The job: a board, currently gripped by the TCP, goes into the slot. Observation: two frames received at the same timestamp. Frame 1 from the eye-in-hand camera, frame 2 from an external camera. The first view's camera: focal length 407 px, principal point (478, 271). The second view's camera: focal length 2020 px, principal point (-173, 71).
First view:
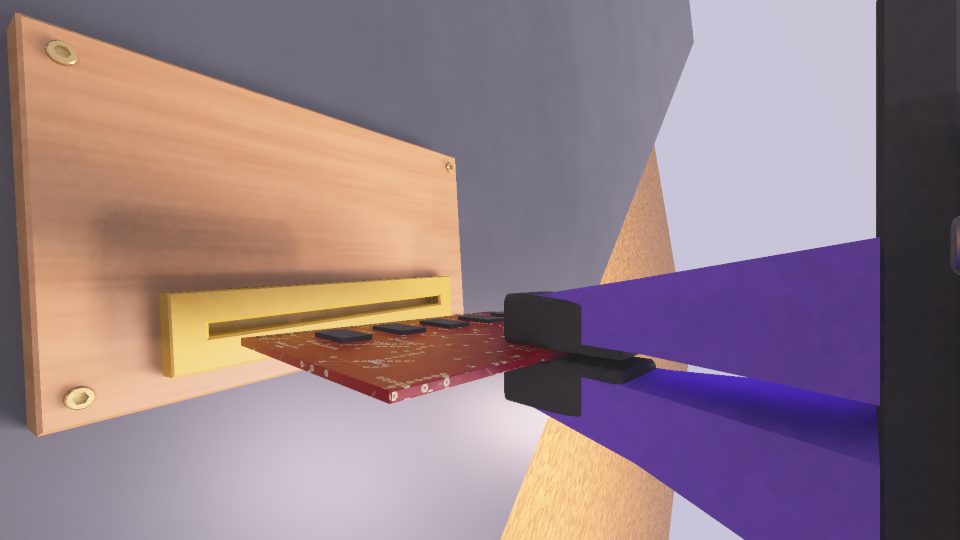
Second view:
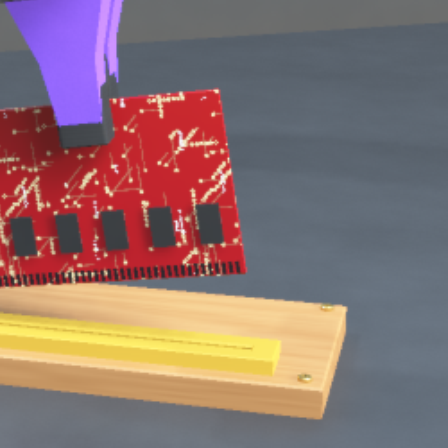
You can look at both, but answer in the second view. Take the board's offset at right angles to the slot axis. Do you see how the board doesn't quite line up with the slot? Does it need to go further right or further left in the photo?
It needs to go further right.

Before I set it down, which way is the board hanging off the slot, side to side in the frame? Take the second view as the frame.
Left

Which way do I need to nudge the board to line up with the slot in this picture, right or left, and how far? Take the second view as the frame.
Right, 1 mm

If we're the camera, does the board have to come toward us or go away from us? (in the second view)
away from us

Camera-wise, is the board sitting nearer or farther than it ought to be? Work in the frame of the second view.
nearer

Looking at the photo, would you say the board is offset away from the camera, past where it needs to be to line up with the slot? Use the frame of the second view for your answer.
No

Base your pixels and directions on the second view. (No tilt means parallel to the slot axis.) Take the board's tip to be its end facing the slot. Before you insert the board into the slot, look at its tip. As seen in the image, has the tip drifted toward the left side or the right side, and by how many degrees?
The right side, 10 degrees

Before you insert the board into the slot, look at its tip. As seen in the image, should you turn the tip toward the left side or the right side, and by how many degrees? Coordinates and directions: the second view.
The left side, 10 degrees

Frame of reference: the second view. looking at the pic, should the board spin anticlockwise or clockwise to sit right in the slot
anticlockwise

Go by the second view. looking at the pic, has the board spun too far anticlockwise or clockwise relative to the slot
clockwise

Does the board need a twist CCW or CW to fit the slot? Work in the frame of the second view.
It needs a 2° twist CCW.
